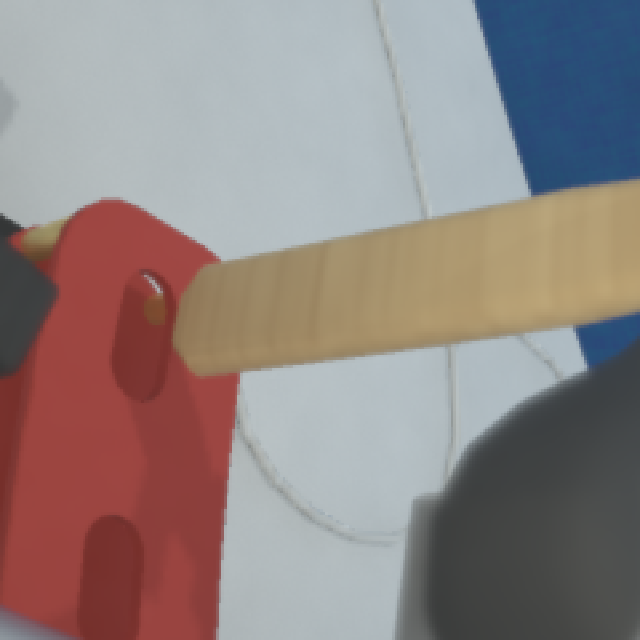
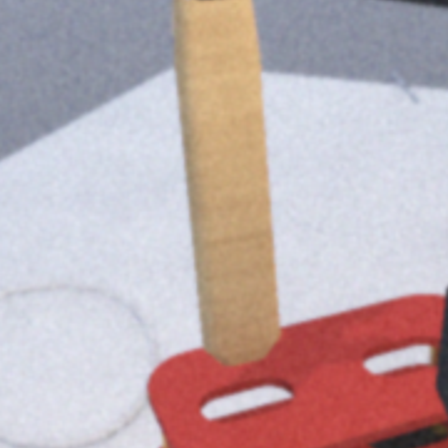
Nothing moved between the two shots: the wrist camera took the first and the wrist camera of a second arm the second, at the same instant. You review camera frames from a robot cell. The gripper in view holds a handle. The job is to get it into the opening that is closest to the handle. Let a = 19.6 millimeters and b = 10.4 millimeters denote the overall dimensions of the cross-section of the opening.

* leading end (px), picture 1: (186, 323)
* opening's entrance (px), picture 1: (144, 334)
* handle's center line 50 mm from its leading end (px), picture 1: (499, 269)
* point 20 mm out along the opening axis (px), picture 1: (235, 315)
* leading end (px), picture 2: (243, 357)
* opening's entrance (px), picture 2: (247, 398)
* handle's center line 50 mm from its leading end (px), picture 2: (221, 113)
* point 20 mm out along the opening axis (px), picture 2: (240, 311)
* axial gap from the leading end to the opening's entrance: 9.9 mm
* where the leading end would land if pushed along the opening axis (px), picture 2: (246, 399)
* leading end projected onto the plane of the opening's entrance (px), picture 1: (143, 332)
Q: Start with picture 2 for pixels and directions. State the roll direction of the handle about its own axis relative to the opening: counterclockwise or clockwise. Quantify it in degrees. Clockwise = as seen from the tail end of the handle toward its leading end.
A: clockwise, 2 degrees
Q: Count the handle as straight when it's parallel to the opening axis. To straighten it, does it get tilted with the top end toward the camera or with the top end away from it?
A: Top toward
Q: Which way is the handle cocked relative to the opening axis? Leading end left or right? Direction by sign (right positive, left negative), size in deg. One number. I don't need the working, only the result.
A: 1
